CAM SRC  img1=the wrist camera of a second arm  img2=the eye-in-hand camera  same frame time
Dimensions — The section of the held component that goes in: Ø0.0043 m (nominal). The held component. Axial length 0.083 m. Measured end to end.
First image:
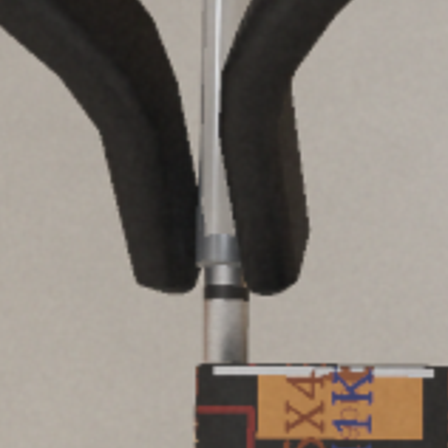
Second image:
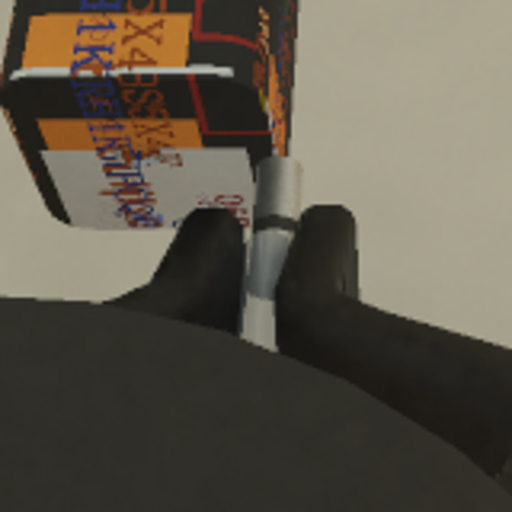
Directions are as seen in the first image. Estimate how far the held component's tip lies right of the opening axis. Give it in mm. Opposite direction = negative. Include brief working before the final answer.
Tip at (225, 363), opening at (358, 372)
Gap along the axis ≈ 0.7 mm
Pushed straight in, it lands at (225, 371)
Its miss has a component of 133.1 px left
Scale that way ≈ 10.59 px/mm
Offset = 133.1 / 10.59 = 12.6 mm
Final answer: -12.6

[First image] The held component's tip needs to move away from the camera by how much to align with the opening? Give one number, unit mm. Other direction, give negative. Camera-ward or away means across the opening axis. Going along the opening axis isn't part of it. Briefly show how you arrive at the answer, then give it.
The first image: tip at (225, 363), opening at (358, 372)
The second image: tip at (280, 166), opening at (137, 155)
Let g be the gap along the axis, d the offset away from the first image's camera, and s the offset to the right in the first image
s ≈ -12.6 mm
In the first image it looks 0.6 mm out along the axis: 1.0 g - 0.05 d = 0.6
In the second image it looks -0.2 mm out along the axis: 0.88 g + 0.43 d + 0.2 s = -0.2
Solving: g = 0.8 mm, d = 3.8 mm
Final answer: -3.8

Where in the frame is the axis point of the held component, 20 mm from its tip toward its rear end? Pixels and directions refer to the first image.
(228, 159)

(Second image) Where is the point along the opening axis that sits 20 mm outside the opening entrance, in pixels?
(111, 362)

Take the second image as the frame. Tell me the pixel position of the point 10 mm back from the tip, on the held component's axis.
(273, 265)

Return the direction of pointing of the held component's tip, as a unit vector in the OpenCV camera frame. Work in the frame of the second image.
[-0.02, -0.80, 0.60]

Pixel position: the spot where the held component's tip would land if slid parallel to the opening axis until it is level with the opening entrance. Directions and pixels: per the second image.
(280, 159)
